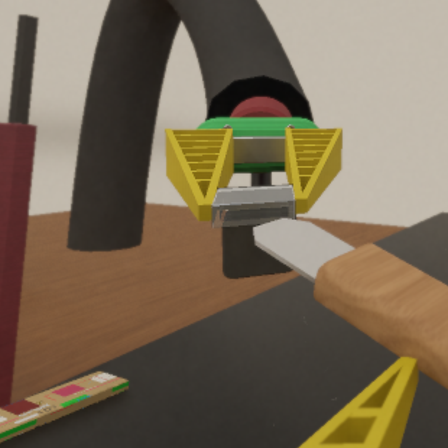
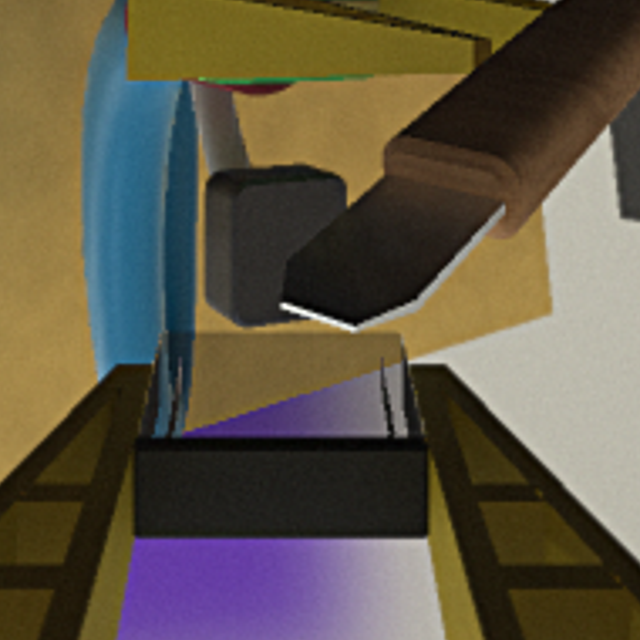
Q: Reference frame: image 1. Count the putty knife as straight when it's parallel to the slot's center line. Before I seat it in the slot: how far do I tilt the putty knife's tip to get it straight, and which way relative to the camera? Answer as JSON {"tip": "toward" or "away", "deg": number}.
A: {"tip": "away", "deg": 12.1}

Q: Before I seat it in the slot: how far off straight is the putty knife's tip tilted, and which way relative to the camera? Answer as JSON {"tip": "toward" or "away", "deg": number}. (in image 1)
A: {"tip": "toward", "deg": 12.1}

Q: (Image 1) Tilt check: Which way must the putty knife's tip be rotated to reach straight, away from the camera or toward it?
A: The tip must be rotated 12.1° away from the camera.

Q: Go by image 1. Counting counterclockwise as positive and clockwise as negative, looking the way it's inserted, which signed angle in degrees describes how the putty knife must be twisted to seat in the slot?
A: 1.7°

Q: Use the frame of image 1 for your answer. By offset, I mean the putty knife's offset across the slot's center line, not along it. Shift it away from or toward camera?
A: Away

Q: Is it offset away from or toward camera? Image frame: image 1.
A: Toward

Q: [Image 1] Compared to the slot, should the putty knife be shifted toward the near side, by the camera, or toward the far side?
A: Toward the far side, 1.8 mm.

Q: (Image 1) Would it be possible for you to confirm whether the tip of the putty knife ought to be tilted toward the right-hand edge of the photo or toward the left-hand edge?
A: It ought to be tilted toward the right-hand edge.

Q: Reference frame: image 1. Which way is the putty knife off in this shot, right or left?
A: It's off to the right.

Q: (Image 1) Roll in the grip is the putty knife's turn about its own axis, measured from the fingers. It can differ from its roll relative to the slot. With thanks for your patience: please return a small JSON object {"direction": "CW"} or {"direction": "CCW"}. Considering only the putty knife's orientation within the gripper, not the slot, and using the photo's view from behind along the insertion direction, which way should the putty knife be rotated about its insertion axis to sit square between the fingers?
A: {"direction": "CCW"}

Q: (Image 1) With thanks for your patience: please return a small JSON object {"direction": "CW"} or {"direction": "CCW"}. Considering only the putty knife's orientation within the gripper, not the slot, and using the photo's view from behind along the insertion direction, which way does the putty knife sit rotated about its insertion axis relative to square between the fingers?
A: {"direction": "CW"}
